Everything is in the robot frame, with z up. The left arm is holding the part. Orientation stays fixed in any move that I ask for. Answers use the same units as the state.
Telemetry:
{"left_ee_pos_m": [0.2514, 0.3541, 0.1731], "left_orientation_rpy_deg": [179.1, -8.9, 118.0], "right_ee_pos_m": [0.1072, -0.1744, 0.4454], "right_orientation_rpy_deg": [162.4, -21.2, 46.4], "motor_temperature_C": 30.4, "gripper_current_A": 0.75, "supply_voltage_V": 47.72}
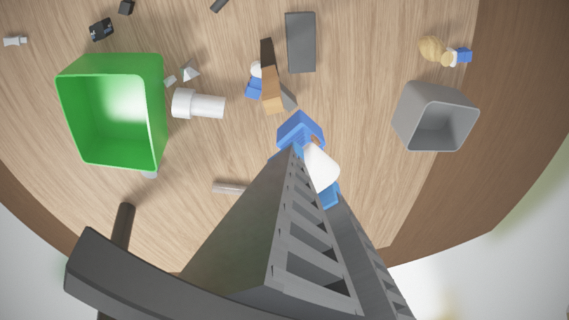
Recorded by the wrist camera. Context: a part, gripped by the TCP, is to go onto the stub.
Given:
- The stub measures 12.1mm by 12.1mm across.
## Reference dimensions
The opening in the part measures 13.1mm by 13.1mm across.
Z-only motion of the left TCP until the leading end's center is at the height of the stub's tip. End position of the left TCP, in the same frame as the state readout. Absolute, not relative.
[0.2514, 0.3541, 0.1395]

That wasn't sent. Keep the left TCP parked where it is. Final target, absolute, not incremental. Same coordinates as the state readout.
[0.2514, 0.3541, 0.1731]
